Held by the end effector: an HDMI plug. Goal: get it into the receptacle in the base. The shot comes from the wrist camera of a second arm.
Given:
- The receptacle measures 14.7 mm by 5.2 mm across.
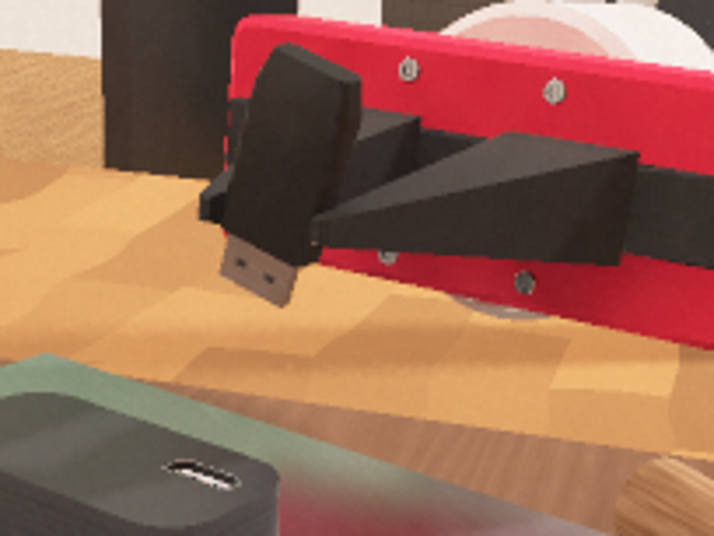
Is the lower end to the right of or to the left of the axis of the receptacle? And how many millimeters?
right, 8.7 mm
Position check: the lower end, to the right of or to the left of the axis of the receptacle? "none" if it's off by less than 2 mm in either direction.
right
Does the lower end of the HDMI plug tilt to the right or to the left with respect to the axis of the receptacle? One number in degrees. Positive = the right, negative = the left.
-13
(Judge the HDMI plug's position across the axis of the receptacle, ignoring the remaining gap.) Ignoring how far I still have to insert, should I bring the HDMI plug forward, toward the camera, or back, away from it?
I should bring it forward.
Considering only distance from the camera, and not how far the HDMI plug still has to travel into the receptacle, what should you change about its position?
Move it closer to the camera
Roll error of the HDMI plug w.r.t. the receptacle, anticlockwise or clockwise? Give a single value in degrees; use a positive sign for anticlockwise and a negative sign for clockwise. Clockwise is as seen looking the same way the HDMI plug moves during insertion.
6
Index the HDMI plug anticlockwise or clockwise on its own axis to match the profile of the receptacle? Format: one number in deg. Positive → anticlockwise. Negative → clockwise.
-6
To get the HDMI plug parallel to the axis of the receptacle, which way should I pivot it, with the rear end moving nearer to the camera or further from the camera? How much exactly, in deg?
further, 10°
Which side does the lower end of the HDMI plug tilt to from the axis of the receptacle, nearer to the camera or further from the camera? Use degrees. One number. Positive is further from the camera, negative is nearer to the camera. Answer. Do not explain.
10
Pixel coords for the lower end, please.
(256, 289)
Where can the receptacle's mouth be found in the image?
(204, 474)
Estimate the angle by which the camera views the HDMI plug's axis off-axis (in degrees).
65°
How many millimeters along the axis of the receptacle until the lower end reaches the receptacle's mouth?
31.3 mm
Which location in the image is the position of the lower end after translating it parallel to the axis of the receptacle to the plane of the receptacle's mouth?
(251, 450)
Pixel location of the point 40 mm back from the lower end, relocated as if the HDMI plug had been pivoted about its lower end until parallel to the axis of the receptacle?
(262, 54)
